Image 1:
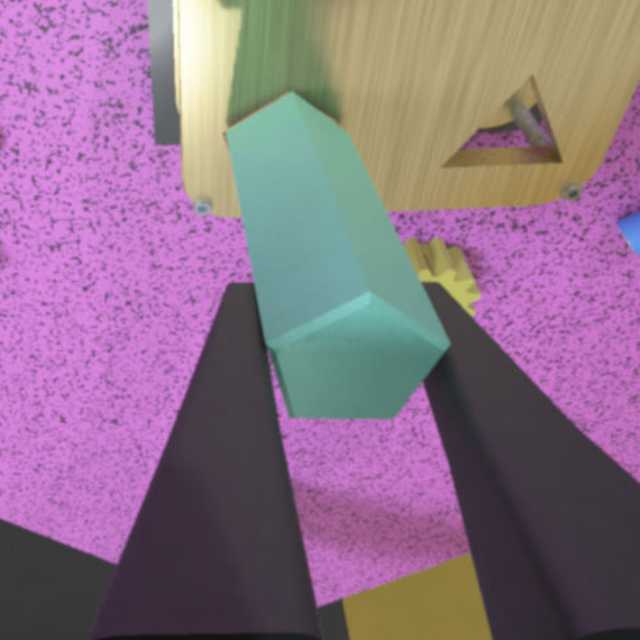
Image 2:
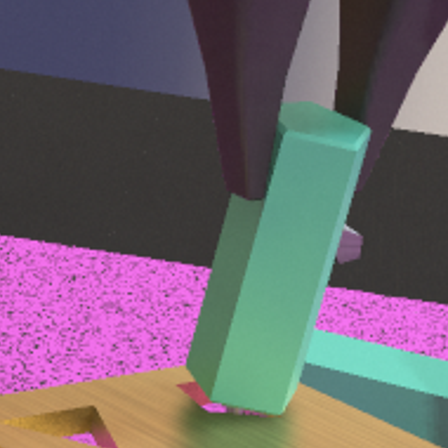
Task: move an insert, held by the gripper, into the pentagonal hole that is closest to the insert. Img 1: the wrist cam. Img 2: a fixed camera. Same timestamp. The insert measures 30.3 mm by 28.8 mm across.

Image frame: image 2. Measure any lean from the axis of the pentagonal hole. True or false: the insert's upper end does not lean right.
false

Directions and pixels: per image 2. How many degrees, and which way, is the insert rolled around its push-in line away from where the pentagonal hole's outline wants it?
3° clockwise.

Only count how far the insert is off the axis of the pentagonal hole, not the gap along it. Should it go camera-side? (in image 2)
No.

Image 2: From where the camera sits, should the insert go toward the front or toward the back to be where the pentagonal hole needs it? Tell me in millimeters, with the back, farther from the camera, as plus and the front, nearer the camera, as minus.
+0.8 mm

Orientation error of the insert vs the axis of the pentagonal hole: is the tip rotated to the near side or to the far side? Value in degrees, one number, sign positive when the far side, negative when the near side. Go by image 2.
6
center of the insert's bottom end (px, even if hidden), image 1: [284, 148]
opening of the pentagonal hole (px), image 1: [282, 146]
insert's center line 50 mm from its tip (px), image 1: [323, 271]
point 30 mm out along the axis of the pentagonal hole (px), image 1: [302, 227]
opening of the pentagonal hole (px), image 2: [236, 396]
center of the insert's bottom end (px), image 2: [241, 389]
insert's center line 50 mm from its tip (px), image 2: [289, 216]
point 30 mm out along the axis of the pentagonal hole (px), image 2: [252, 287]
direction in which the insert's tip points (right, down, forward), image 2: [-0.23, 0.91, 0.33]
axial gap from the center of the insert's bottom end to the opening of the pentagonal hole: 2.4 mm
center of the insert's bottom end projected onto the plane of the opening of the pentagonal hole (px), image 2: [239, 398]
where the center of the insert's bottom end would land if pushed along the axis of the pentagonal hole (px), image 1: [283, 142]

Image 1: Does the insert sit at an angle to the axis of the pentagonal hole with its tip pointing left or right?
left

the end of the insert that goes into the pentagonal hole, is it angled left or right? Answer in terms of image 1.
left
